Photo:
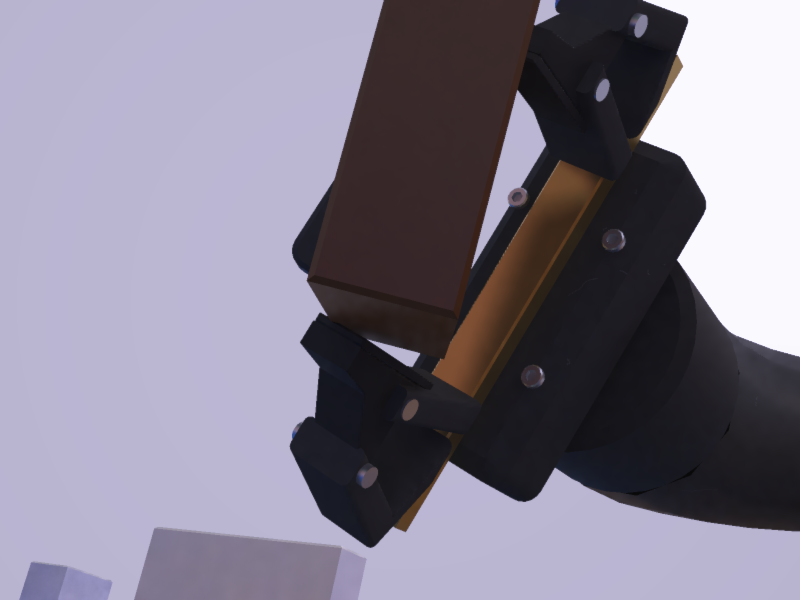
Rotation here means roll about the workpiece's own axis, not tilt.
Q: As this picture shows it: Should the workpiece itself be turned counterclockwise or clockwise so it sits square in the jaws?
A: Clockwise
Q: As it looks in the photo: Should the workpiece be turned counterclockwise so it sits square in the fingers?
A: No
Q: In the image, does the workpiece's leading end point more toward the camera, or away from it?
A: Toward
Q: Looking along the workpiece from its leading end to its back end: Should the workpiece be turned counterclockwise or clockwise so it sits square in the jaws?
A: Clockwise
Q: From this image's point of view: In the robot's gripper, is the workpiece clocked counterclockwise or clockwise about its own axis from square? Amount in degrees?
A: 16° counterclockwise
